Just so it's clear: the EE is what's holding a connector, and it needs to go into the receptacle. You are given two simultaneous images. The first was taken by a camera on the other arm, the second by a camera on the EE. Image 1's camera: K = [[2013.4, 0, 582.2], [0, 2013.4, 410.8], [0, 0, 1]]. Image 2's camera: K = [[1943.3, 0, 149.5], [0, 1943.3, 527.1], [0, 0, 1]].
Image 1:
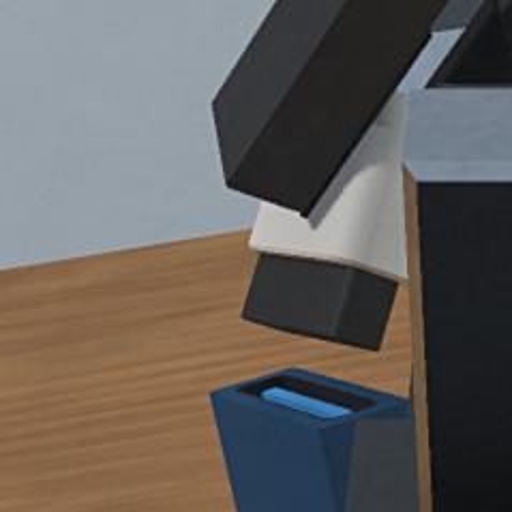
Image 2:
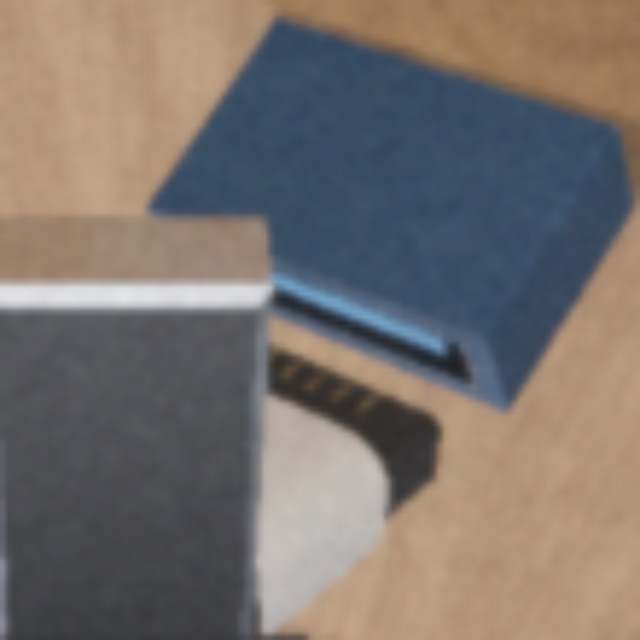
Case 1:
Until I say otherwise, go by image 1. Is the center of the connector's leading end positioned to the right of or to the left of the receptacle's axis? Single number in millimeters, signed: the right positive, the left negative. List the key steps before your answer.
Leading end at (306, 334), receptacle at (304, 396)
Gap along the axis ≈ 9.0 mm
Pushed straight in, it lands at (320, 396)
Its miss has a component of 14.8 px to the right
Scale that way ≈ 7.14 px/mm
Offset = 14.8 / 7.14 = 2.1 mm
Answer: +2.1
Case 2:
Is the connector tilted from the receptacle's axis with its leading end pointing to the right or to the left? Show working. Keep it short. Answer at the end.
Leading end at (306, 334)
20 mm back along its center line: (347, 198)
If it were straight, that would be at (276, 194)
The difference has a component of 69.4 px to the right
At about 7.26 px/mm, that's 69.4 / 7.26 = 9.6 mm
Its rear end leans asin(9.6 / 20) = 29° that way, so its leading end points to the left
Answer: left
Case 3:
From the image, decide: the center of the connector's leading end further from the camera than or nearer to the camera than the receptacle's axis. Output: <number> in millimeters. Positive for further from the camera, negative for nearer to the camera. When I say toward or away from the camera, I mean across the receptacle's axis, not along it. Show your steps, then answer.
Image 1: leading end at (306, 334), receptacle at (304, 396)
Image 2: leading end at (294, 387), receptacle at (323, 308)
Let g be the gap along the axis, d the offset away from image 1's camera, and s the offset to the right in image 1
s ≈ 2.1 mm
In image 1 it looks 8.3 mm out along the axis: 0.97 g + 0.23 d = 8.3
In image 2 it looks 1.8 mm across the axis (right is positive): -0.99 d - 0.12 s = 1.8
Solving: g = 9.0 mm, d = -2.1 mm
Answer: -2.1
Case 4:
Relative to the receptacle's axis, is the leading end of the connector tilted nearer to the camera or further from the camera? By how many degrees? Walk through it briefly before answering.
If it were straight, the connector would be seen about 78° from end-on
It's seen about 92° from end-on
Its rear end leans 92 - 78 = 14° further from the camera, so its leading end points nearer to the camera
Answer: nearer, 14 degrees
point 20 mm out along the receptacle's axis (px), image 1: (275, 259)
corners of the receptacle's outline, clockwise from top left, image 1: (234, 389), (283, 374), (381, 403), (329, 420)
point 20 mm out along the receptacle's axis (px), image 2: (213, 477)
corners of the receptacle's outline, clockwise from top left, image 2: (176, 231), (461, 345), (477, 388), (200, 275)
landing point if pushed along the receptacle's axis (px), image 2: (343, 311)
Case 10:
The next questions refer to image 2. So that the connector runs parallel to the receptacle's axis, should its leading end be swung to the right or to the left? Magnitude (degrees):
left, 15 degrees
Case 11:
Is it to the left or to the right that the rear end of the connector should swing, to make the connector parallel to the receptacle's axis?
right
